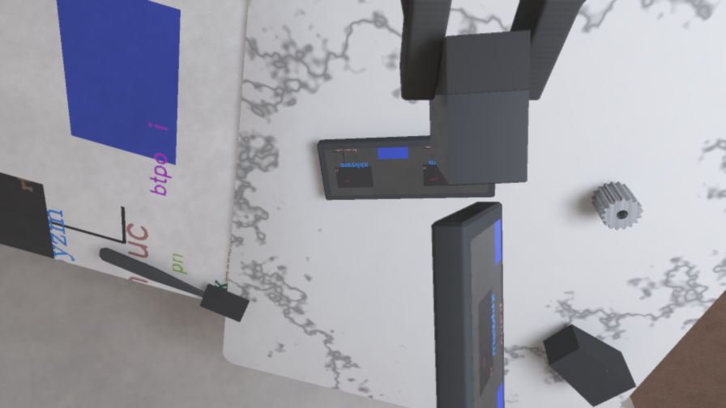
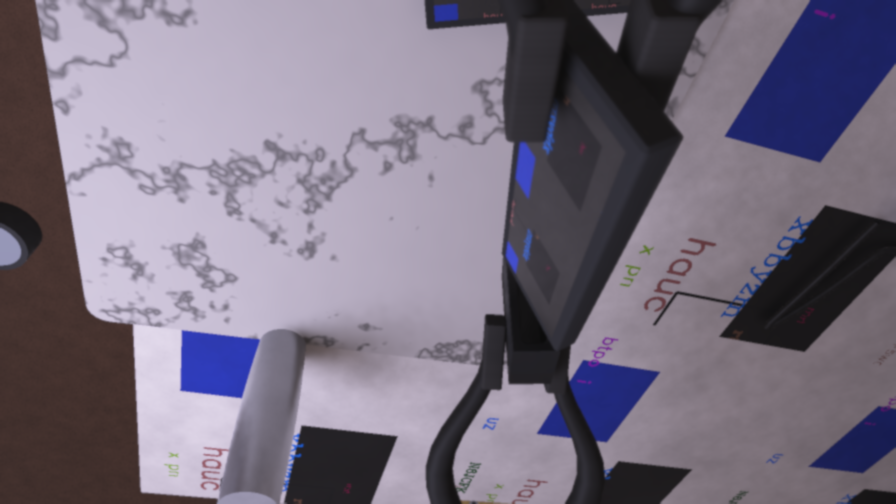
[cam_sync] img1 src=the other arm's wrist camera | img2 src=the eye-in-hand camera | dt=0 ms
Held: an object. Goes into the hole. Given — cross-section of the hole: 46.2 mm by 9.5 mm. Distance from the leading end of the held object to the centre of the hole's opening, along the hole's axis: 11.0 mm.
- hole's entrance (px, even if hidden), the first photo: (469, 166)
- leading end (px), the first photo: (471, 210)
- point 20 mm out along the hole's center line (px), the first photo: (469, 231)
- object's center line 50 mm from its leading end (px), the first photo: (474, 378)
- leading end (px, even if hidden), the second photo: (536, 296)
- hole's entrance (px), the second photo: (530, 290)
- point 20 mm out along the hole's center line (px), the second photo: (534, 263)
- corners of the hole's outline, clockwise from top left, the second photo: (515, 244), (536, 243), (547, 341), (523, 341)
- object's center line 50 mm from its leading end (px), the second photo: (553, 233)
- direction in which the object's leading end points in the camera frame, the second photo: [0.04, 0.45, 0.89]
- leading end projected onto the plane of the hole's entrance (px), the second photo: (534, 309)
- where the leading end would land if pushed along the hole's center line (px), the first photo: (471, 172)
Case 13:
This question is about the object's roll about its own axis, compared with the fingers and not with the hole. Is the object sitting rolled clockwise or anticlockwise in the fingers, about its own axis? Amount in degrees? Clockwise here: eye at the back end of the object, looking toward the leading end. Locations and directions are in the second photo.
anticlockwise, 24°
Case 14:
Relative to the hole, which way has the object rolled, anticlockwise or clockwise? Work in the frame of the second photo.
anticlockwise
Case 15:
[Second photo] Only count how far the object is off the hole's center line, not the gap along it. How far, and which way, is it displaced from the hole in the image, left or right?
2.9 mm right
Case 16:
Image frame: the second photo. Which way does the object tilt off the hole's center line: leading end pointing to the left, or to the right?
left
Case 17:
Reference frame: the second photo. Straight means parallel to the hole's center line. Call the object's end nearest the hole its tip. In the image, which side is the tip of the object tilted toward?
Left
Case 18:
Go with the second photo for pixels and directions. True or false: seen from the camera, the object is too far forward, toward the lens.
True
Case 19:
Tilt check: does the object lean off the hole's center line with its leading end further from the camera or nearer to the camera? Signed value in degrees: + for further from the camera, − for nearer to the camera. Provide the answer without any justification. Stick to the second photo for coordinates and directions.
7
